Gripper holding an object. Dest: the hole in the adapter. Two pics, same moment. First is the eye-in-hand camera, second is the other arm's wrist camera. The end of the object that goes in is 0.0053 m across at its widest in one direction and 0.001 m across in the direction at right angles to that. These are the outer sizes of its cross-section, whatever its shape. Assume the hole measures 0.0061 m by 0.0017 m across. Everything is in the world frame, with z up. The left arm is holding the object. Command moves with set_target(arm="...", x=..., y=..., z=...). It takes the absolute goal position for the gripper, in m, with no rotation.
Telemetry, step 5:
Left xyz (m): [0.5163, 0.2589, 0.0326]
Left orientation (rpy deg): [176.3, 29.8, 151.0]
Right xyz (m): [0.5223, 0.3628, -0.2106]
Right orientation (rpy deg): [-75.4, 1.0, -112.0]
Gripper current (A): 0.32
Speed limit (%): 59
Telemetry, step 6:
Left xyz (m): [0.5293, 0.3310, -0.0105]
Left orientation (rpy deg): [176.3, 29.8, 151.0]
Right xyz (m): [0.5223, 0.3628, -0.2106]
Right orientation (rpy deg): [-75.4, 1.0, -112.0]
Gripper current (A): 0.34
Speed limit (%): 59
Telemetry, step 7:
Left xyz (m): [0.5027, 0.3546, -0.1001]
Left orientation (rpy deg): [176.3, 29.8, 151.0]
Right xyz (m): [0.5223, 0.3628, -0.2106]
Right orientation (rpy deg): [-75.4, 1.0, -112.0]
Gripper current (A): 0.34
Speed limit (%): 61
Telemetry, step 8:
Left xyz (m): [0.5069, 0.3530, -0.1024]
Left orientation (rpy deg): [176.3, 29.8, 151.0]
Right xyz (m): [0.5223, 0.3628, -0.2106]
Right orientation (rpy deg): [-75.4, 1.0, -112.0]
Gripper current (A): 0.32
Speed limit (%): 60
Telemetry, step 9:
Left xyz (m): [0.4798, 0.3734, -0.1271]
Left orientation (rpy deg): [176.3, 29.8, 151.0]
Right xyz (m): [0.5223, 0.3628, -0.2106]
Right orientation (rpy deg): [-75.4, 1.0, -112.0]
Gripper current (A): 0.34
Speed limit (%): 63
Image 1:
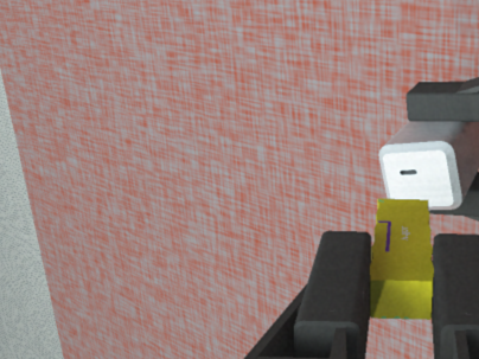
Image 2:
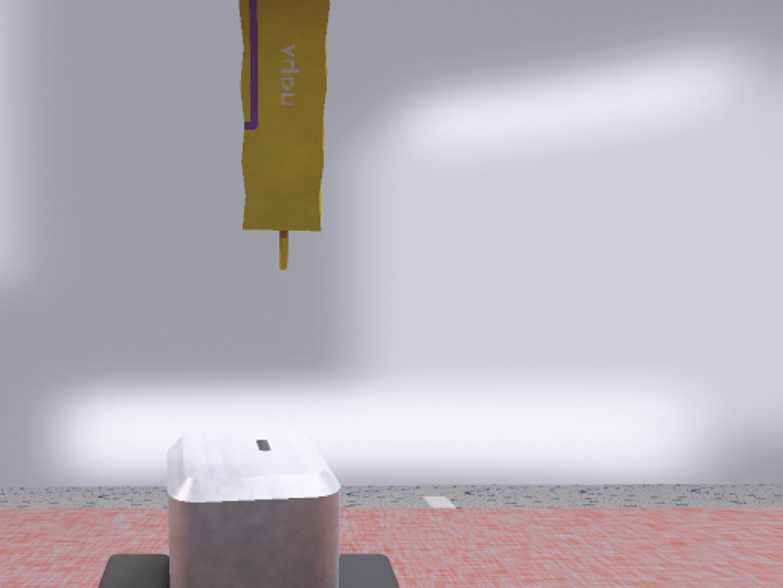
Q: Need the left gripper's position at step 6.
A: [0.5293, 0.3310, -0.0105]
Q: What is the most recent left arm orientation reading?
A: [176.3, 29.8, 151.0]
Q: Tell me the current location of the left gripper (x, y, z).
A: [0.4798, 0.3734, -0.1271]
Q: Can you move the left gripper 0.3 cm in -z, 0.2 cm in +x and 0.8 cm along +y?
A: set_target(arm="left", x=0.4818, y=0.3814, z=-0.1301)
